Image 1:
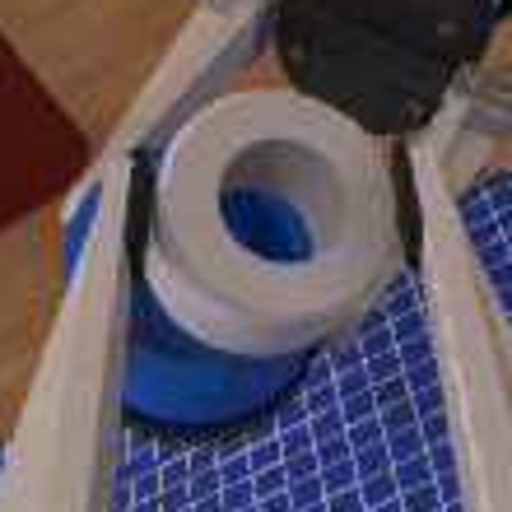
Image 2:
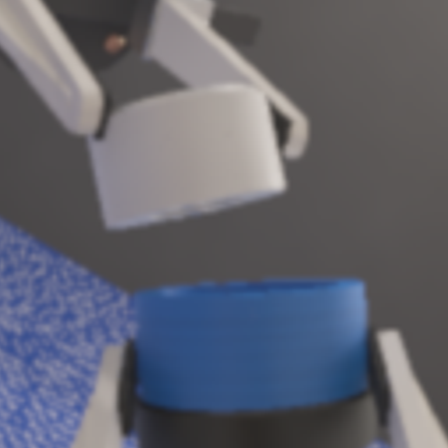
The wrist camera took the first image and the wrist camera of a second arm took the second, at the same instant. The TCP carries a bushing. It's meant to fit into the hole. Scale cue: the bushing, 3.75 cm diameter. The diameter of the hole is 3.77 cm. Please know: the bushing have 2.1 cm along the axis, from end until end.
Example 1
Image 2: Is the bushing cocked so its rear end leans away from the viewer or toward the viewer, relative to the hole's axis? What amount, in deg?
away, 1.3°
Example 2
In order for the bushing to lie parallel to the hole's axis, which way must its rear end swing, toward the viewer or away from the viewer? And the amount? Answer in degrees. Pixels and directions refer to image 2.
toward, 1.3°
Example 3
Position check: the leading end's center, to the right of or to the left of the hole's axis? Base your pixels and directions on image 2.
left
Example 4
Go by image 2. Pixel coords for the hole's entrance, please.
[248, 287]
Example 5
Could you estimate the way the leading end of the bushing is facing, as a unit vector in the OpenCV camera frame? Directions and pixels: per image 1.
[-0.26, 0.42, 0.87]
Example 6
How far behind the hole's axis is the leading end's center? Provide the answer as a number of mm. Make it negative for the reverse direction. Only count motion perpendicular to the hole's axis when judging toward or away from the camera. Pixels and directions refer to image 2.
-0.3
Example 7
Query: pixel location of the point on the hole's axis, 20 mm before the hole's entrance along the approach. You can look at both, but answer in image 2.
[244, 190]
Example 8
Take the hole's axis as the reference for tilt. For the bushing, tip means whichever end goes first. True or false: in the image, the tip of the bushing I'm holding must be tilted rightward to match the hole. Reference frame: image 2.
False
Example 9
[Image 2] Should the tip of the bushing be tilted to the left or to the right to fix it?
The tip should be tilted to the left.
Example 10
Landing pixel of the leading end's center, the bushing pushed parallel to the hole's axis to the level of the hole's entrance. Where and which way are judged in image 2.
[199, 289]
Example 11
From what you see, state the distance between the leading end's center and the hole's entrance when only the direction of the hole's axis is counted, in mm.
16.8 mm
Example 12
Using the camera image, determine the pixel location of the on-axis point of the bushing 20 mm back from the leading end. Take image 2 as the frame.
[176, 114]
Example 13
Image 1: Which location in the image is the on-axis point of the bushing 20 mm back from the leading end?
[281, 203]
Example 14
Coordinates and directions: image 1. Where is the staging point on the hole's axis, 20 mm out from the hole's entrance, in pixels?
[198, 212]
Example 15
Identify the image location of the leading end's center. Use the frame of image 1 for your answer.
[254, 245]
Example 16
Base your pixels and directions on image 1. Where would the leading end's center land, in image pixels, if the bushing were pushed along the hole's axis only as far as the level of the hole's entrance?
[247, 283]
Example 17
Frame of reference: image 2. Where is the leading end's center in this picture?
[195, 208]
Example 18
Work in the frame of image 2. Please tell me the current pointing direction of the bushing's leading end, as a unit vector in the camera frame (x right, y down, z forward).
[0.21, 0.98, 0.06]
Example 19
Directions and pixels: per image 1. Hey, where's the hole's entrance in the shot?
[195, 261]
